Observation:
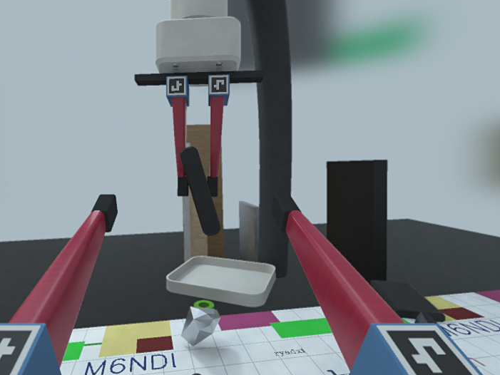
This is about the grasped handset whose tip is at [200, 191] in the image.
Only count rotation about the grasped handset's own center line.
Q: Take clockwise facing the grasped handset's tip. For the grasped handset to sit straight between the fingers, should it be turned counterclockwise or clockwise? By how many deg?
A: 17 degrees clockwise
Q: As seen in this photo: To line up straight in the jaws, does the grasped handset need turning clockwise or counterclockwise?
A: Clockwise
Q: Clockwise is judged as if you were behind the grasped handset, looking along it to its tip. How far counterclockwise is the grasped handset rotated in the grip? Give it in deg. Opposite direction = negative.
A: -17
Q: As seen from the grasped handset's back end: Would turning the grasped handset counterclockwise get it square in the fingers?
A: Yes
